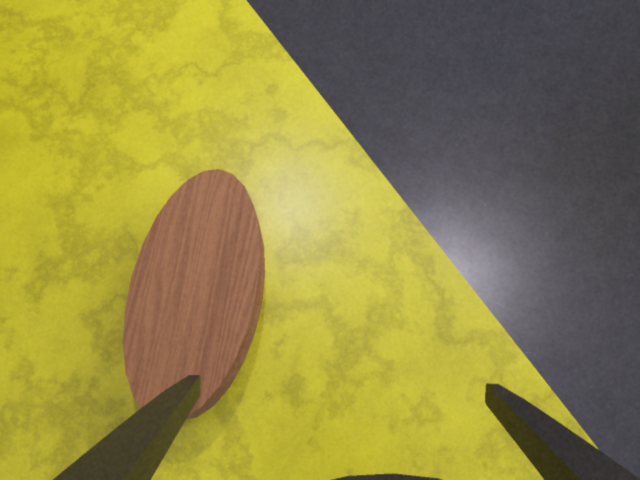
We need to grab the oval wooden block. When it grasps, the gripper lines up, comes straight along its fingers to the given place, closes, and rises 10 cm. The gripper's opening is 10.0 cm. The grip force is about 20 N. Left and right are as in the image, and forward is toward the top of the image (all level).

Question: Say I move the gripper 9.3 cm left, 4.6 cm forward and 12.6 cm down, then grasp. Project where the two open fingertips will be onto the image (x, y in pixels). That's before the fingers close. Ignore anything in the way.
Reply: (110, 316) and (263, 320)

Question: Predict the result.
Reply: It's held firmly, and lifts cleanly.

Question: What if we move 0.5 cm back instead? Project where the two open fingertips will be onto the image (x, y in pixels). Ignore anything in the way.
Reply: (199, 398) and (486, 406)

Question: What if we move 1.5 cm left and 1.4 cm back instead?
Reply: (152, 427) and (446, 435)

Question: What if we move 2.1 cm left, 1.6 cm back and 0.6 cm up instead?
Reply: (125, 436) and (433, 444)

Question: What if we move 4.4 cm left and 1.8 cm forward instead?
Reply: (83, 333) and (358, 341)

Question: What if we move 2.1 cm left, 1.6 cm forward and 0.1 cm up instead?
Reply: (147, 337) and (423, 344)

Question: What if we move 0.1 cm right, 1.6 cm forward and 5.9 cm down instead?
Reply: (235, 353) and (439, 359)

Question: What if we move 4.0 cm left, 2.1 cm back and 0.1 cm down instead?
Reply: (75, 451) and (372, 459)

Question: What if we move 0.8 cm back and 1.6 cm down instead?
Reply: (208, 409) and (473, 416)
